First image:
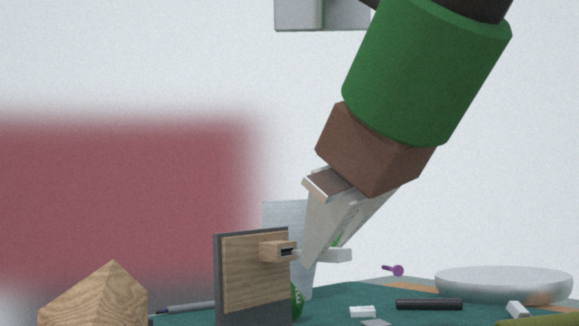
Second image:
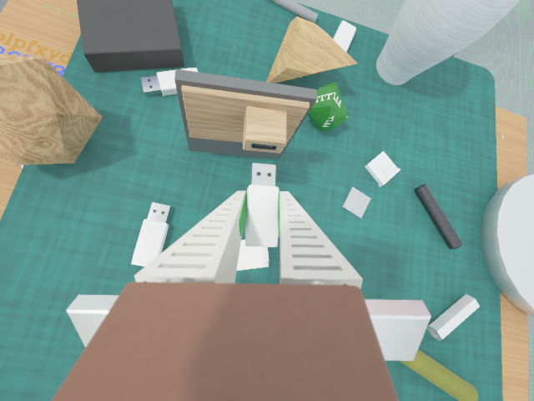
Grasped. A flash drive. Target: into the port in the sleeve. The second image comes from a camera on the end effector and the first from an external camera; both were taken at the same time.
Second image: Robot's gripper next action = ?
It's lined up and straight, so slide it straight in.
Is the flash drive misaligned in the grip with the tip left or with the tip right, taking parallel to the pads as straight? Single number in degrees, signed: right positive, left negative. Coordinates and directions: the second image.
0
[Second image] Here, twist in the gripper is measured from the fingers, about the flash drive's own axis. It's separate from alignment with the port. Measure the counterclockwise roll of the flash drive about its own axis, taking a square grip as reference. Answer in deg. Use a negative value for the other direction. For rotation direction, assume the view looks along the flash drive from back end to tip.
-13
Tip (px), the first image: (297, 252)
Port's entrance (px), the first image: (287, 251)
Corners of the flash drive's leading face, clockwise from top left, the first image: (291, 250), (303, 248), (303, 255), (291, 257)
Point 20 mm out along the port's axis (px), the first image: (308, 253)
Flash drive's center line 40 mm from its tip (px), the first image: (343, 255)
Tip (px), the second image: (263, 164)
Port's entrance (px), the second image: (263, 146)
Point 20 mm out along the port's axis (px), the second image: (263, 184)
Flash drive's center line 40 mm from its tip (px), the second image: (261, 244)
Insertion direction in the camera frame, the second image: [0.02, -0.97, 0.22]
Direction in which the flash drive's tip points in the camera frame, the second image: [0.02, -0.97, 0.22]
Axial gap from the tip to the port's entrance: 10 mm
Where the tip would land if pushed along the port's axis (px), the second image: (263, 147)
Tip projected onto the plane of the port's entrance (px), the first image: (287, 252)
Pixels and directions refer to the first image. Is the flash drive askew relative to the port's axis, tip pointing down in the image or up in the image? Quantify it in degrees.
0 degrees
